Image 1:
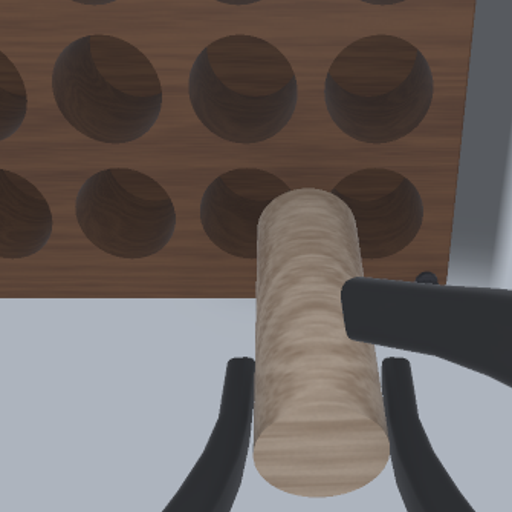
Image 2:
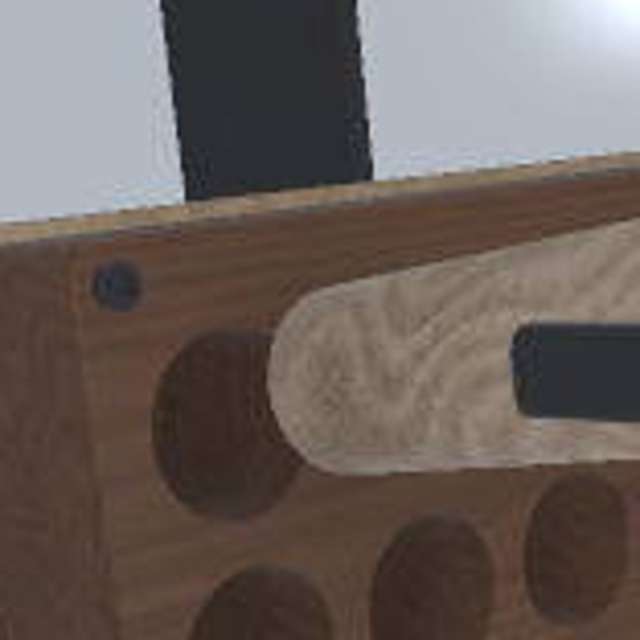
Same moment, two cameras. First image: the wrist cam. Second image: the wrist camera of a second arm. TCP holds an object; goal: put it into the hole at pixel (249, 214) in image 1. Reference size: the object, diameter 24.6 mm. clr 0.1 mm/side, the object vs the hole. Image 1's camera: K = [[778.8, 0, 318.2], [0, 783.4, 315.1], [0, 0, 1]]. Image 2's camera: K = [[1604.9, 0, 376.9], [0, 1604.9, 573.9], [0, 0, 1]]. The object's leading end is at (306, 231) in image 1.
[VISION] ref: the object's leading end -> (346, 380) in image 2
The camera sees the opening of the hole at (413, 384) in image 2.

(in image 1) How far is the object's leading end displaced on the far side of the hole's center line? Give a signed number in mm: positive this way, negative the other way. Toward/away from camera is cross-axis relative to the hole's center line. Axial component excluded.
1.4
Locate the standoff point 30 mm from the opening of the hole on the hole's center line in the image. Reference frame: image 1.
(239, 276)
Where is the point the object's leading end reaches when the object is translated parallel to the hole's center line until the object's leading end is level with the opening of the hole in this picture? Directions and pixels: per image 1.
(307, 225)
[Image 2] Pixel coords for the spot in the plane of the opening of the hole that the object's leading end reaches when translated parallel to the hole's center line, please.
(331, 379)
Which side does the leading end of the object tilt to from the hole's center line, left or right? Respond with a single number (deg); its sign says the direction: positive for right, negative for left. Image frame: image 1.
-4
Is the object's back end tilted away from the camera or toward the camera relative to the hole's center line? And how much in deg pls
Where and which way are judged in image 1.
away, 6°
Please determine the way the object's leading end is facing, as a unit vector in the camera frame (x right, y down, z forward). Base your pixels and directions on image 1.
[-0.05, -0.64, 0.76]
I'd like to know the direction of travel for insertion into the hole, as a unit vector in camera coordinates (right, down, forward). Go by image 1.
[0.00, -0.55, 0.84]
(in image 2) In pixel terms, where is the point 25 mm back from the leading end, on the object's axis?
(471, 363)
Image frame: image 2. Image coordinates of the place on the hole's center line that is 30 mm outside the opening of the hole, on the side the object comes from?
(576, 392)
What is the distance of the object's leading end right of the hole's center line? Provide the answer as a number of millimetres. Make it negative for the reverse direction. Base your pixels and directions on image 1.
14.5
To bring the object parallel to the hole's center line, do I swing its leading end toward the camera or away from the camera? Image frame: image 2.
toward
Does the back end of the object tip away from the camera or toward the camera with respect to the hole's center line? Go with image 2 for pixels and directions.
toward
